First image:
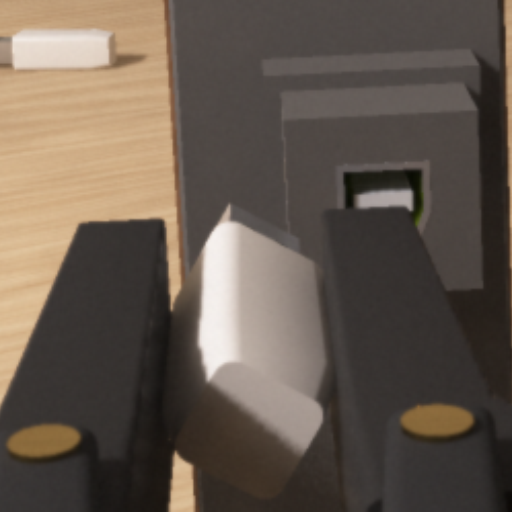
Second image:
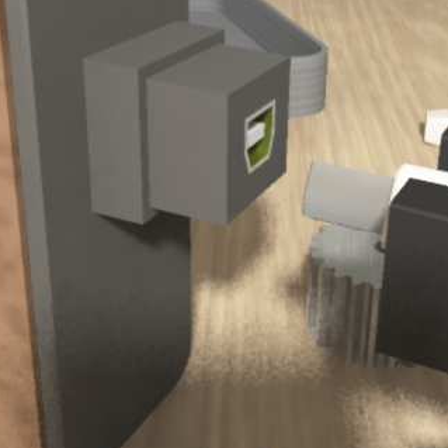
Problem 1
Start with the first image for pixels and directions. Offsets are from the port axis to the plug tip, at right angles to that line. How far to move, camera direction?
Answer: 2.2 mm away from the camera.
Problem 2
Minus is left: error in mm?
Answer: -15.1 mm
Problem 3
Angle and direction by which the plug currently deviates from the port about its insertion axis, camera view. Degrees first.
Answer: 31.5° clockwise
